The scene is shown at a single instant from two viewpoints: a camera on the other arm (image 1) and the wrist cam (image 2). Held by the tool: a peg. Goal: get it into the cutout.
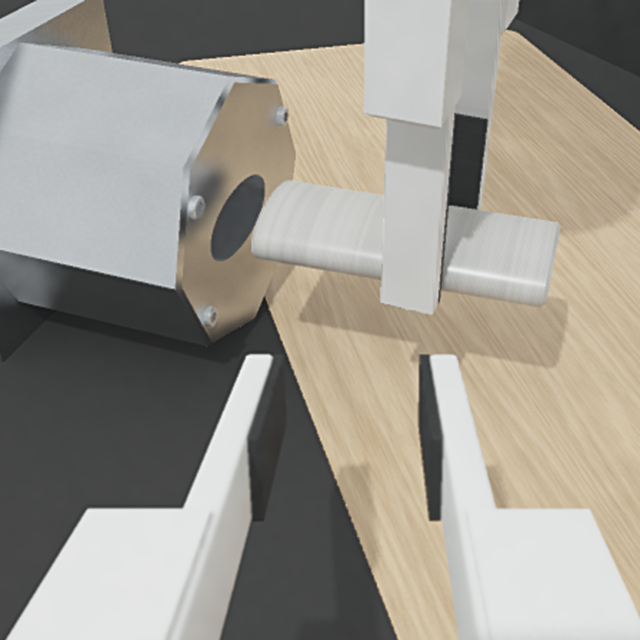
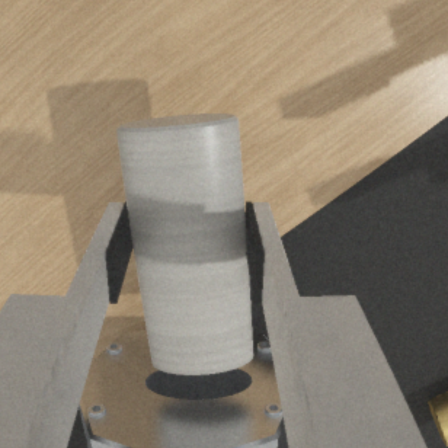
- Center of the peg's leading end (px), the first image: (271,218)
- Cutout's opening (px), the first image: (239,217)
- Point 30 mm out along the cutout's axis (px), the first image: (333,236)
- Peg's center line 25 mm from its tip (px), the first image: (353,231)
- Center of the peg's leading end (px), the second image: (202,361)
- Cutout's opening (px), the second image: (198,381)
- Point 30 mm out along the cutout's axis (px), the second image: (194,310)
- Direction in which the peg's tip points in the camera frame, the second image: [0.09, 0.93, 0.35]
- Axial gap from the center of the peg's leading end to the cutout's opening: 11 mm
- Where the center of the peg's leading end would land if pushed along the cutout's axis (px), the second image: (203,386)
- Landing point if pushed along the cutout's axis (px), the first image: (235,210)

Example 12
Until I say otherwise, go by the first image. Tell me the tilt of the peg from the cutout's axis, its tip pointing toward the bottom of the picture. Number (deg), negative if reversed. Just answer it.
1.8

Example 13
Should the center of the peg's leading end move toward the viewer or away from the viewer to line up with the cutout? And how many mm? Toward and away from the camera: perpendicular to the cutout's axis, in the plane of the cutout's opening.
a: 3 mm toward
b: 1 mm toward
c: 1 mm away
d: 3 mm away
d

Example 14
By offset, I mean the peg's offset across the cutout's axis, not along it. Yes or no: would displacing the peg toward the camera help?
No

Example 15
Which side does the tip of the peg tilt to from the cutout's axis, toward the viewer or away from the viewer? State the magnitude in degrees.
Toward, 2.5°

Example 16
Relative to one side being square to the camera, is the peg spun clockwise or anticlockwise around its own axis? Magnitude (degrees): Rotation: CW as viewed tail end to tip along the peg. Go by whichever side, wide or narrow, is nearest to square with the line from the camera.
Anticlockwise, 34.4°
